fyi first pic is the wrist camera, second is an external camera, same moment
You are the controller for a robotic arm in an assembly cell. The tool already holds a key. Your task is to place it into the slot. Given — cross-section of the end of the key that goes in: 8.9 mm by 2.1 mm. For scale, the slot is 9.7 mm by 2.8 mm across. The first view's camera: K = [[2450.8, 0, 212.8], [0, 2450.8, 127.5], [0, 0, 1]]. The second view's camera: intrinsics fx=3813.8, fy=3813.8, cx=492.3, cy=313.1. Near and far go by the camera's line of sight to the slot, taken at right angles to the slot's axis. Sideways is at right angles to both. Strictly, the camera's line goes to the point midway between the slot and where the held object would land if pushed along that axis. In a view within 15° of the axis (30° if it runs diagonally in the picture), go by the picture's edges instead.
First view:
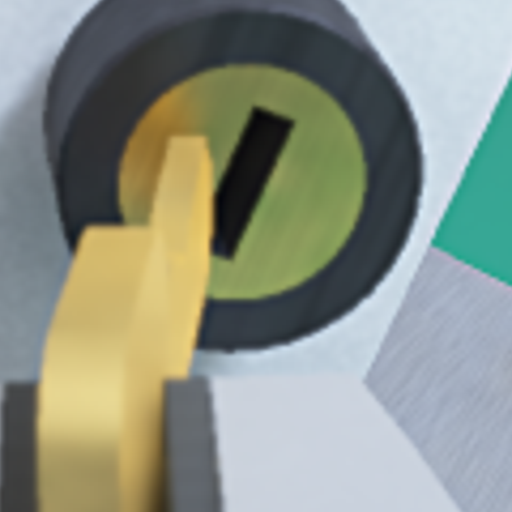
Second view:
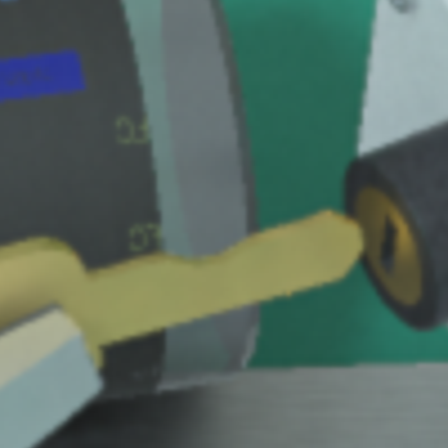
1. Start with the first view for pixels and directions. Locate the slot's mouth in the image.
(242, 183)

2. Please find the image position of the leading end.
(193, 184)

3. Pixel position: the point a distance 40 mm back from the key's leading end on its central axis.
(121, 468)

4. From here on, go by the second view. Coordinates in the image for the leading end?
(358, 235)

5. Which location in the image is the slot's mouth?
(389, 245)

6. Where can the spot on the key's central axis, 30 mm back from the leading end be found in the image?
(116, 301)

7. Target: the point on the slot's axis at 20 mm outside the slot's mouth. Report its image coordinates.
(241, 307)

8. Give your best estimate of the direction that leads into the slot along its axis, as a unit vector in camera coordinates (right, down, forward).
[0.84, -0.37, 0.39]

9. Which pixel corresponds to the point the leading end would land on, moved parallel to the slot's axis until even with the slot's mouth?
(374, 228)

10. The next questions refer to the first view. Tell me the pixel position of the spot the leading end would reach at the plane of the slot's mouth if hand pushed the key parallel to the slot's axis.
(189, 172)

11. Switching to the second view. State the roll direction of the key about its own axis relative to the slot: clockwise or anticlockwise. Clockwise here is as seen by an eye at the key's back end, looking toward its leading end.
Anticlockwise

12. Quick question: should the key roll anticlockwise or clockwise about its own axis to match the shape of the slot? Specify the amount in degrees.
Clockwise, 25°

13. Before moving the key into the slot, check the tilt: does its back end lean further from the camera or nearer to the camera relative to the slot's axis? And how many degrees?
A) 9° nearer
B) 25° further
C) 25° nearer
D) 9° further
D

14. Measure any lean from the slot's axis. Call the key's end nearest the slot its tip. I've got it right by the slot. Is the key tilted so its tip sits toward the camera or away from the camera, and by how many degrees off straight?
Tip toward the camera, 9°

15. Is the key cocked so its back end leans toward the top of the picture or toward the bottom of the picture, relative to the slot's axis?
Up

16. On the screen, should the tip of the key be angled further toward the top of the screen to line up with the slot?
Yes

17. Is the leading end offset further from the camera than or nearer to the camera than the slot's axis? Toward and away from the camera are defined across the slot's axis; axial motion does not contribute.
Further

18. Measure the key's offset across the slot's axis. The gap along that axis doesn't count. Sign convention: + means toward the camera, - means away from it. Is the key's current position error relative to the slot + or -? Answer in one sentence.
The error is -.
